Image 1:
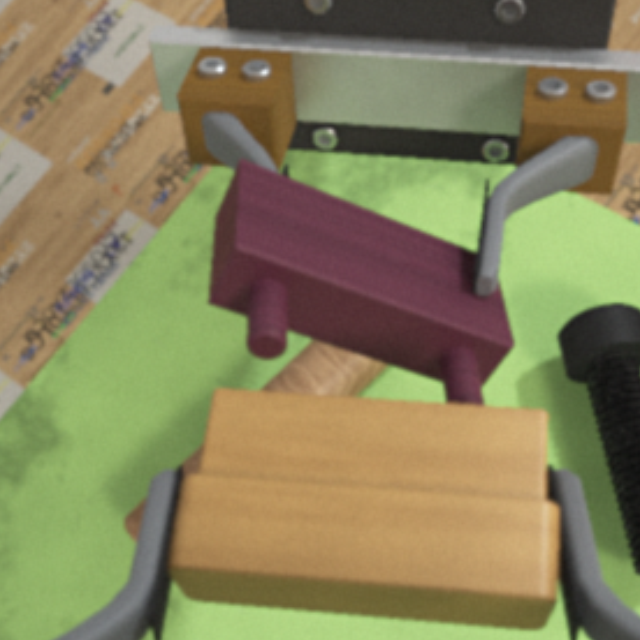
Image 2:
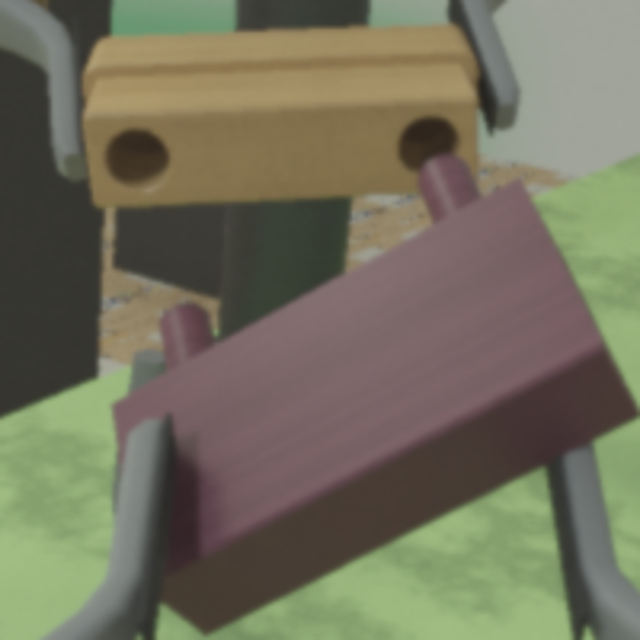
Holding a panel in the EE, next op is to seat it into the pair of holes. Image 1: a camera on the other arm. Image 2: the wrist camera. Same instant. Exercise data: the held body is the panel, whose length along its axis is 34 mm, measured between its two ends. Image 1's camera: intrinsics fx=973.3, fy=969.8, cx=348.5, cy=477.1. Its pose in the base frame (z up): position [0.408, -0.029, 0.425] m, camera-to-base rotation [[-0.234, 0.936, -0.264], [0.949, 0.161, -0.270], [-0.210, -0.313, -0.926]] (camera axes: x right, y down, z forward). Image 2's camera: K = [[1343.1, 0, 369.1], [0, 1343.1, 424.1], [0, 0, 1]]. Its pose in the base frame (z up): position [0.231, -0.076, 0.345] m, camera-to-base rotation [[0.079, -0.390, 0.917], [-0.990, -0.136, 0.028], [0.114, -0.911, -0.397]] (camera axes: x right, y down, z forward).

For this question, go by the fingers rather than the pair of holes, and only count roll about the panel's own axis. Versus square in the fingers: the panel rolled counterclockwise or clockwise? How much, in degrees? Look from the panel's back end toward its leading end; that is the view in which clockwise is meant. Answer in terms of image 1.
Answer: Counterclockwise, 27°
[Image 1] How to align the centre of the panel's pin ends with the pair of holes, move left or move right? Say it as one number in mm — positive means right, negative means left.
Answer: 2
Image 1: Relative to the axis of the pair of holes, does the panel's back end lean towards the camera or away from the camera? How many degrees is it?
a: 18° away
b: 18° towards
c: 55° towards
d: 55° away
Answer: a
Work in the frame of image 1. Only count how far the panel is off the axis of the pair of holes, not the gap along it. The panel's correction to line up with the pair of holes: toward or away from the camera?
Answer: Toward
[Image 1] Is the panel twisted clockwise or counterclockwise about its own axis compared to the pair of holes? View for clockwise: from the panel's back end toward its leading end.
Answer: Counterclockwise
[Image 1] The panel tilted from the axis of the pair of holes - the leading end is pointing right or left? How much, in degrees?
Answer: Right, 8°
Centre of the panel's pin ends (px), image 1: (371, 381)
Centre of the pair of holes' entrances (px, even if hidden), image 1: (379, 416)
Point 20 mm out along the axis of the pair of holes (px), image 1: (393, 285)
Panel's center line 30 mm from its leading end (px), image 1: (359, 251)
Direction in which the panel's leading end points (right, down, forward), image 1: [0.04, 0.74, -0.67]
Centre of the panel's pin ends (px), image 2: (310, 248)
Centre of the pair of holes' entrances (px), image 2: (284, 154)
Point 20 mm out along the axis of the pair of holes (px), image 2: (286, 228)
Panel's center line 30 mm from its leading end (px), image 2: (379, 470)
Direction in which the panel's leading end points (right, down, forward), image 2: [-0.23, -0.72, 0.65]
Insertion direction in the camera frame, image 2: [-0.06, -0.51, 0.86]
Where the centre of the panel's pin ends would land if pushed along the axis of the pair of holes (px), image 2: (308, 214)
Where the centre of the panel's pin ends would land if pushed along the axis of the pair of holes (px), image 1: (364, 440)
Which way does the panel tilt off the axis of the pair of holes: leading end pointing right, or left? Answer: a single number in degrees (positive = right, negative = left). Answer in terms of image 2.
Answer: -9
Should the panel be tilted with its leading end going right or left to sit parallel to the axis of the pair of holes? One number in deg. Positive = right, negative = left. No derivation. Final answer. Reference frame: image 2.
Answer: 9
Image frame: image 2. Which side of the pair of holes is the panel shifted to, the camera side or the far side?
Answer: The far side, 7 mm.
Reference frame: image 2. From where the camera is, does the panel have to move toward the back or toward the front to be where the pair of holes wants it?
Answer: front
